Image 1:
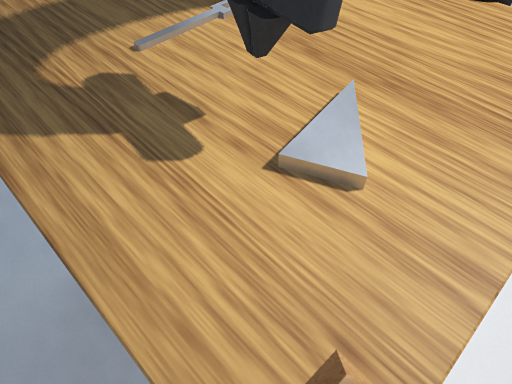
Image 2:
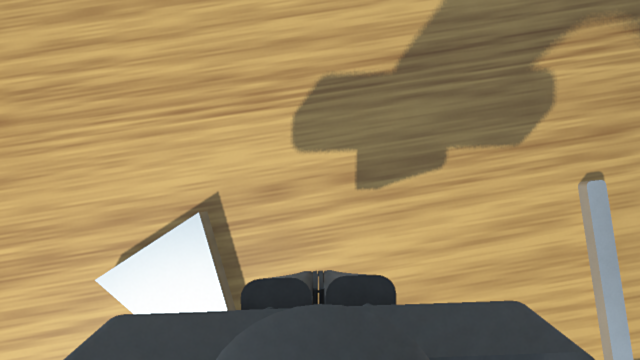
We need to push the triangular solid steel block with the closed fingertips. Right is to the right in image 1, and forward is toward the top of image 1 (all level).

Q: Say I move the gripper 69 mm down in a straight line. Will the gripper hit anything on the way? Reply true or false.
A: true
